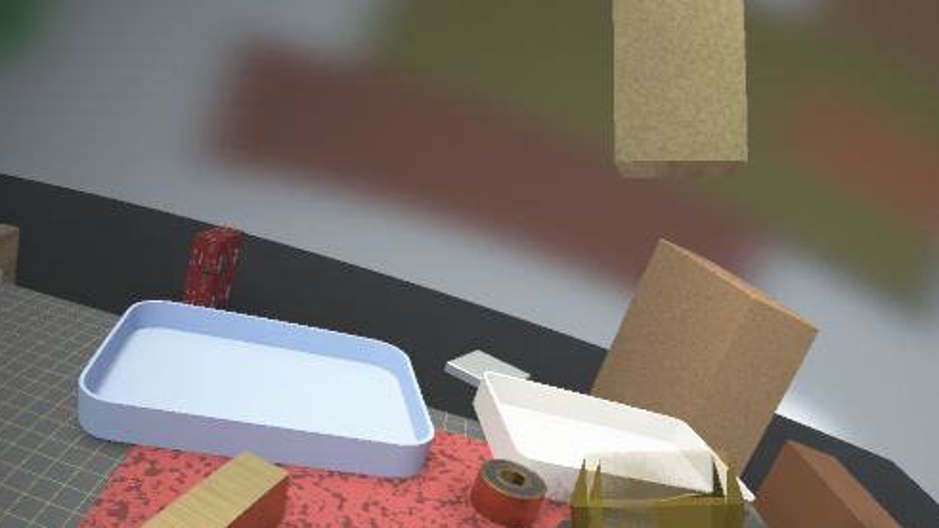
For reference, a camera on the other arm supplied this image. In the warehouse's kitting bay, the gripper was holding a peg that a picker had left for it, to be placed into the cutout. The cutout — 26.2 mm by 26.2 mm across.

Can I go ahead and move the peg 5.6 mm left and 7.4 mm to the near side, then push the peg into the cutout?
Yes. It's already straight, so go ahead.
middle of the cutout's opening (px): (656, 475)
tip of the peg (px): (679, 169)
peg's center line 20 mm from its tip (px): (678, 78)
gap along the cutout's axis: 63.6 mm
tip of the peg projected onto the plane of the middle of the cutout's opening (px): (682, 463)
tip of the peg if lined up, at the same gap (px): (651, 164)
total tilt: 0.0 degrees
